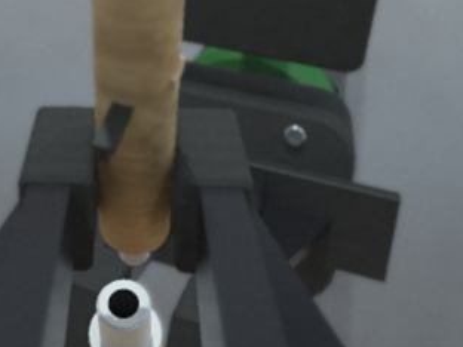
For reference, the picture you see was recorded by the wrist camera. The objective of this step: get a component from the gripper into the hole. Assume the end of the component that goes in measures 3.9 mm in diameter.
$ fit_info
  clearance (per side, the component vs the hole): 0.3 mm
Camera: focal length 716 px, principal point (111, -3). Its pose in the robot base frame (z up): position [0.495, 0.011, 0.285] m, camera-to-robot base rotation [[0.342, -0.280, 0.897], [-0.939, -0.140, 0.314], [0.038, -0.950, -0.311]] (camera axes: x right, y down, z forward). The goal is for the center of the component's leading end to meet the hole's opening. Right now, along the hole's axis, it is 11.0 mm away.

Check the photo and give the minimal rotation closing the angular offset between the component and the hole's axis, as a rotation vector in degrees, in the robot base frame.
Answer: [-2, 0, -1]

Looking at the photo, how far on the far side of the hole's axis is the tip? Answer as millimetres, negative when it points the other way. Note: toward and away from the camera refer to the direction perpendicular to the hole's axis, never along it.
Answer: 0.3

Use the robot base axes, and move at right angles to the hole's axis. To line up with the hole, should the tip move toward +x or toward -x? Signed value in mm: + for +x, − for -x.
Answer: -0.9

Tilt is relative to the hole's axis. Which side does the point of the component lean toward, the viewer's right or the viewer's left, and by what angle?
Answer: The viewer's left, 2°

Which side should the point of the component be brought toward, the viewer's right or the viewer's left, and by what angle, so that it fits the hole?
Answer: The viewer's right, 2°

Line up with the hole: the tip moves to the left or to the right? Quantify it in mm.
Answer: 1.8 mm left
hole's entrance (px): (123, 303)
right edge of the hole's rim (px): (139, 302)
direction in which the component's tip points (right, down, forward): [0.01, 0.79, 0.62]
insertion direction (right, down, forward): [0.05, 0.79, 0.61]
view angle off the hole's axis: 29°
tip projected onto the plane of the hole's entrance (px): (136, 300)
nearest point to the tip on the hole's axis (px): (120, 258)
